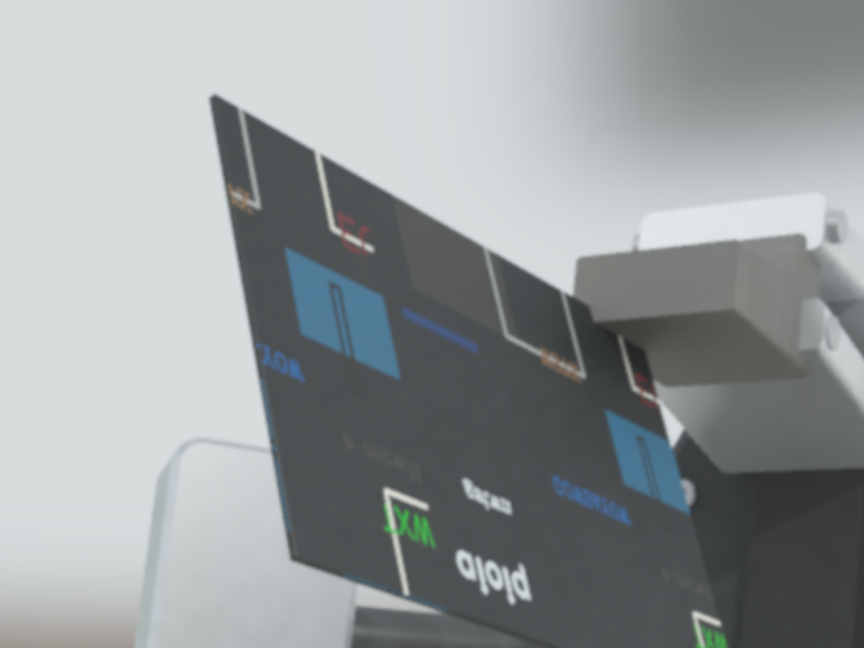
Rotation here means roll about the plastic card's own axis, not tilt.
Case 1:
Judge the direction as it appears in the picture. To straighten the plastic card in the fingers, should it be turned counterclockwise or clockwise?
Clockwise

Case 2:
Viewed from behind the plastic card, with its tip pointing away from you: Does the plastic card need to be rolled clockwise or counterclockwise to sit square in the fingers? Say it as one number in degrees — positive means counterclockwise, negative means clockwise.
21

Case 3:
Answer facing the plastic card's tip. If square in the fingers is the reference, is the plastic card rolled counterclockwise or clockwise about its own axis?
Counterclockwise

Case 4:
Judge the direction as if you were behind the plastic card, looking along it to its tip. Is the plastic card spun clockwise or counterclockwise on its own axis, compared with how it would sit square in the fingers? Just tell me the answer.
Clockwise
